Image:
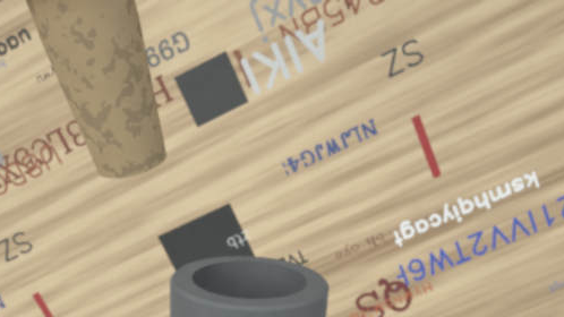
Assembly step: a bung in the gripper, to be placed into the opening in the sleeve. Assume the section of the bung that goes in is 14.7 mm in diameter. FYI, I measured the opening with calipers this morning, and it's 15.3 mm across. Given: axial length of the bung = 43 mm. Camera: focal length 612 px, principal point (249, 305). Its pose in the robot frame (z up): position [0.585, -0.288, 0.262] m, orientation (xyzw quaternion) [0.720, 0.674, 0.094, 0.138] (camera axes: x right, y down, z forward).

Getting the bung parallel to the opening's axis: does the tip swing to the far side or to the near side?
near side

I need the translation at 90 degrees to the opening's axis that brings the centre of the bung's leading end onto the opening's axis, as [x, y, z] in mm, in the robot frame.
[3.6, 21.1, 26.1]

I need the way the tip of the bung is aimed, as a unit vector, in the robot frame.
[0.95, 0.10, -0.29]

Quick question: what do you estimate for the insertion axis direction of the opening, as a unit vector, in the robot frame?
[0.99, -0.12, -0.04]

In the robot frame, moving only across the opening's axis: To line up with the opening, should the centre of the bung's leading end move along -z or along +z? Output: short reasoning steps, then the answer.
Move right ≈ 17.2 mm, along [0.11, 0.98, -0.15]
Move to the far side ≈ -29.0 mm, along [-0.06, -0.14, -0.99]
z: 17.2 × -0.15 + -29.0 × -0.99 = 26.1 mm
Answer: +z

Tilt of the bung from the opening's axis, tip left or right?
right

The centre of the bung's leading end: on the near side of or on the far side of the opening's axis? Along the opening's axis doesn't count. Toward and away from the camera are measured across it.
far side
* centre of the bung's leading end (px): (132, 163)
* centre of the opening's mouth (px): (249, 278)
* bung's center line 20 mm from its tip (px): (93, 37)
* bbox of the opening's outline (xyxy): [191, 261, 307, 298]
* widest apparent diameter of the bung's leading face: 70 px
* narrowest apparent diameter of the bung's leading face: 24 px
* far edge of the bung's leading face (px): (133, 151)
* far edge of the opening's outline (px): (244, 261)
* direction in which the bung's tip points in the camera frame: [0.18, 0.80, 0.57]
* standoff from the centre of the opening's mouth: 10.2 mm
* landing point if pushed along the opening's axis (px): (134, 222)
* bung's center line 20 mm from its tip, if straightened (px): (129, 32)
